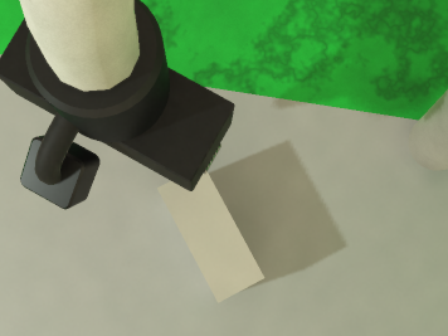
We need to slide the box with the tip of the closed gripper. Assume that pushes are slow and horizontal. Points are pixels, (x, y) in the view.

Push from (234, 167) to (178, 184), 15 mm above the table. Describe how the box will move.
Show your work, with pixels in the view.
In the view, it goes mostly left.
The center of mass is at (210, 234).
The push's line passes above the center of mass.
Pushing left, above the center of mass, turns it counterclockwise.
Answer: It slides, and turns counterclockwise by about 25° (seen from above).
